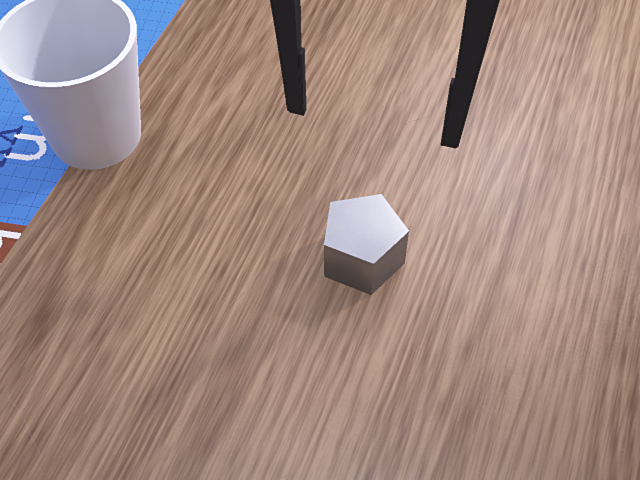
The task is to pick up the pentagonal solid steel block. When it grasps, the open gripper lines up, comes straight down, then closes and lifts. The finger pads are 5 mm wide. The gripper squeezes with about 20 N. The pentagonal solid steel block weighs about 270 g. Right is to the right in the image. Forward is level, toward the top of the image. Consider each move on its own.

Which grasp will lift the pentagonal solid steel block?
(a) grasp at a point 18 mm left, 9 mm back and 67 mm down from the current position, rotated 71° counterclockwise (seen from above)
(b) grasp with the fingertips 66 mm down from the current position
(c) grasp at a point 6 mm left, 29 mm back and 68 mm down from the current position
(c)
